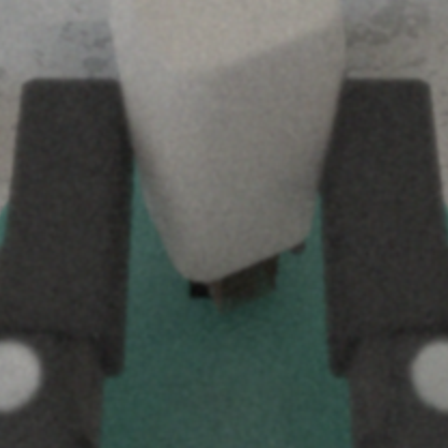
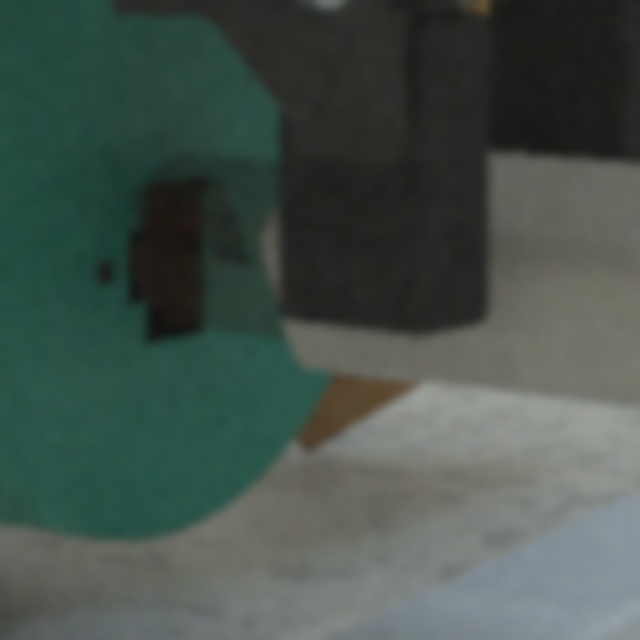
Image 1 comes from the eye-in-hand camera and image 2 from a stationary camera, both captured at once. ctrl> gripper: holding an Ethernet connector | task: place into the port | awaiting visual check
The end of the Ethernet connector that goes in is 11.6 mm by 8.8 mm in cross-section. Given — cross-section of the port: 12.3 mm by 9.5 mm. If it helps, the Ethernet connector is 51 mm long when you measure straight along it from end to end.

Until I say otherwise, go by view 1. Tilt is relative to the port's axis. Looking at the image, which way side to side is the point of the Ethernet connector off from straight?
Left

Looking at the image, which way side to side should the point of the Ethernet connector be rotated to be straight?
Right

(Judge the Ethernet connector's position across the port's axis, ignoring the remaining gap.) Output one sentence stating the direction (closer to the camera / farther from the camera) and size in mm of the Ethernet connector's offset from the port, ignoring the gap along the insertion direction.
The Ethernet connector is 2 mm closer to the camera.

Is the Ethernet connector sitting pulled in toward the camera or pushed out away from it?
Pulled in toward the camera, 2 mm.

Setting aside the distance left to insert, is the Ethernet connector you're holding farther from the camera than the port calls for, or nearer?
Nearer

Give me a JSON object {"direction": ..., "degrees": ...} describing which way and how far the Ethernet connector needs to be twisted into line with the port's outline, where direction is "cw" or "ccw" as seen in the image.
{"direction": "cw", "degrees": 25}
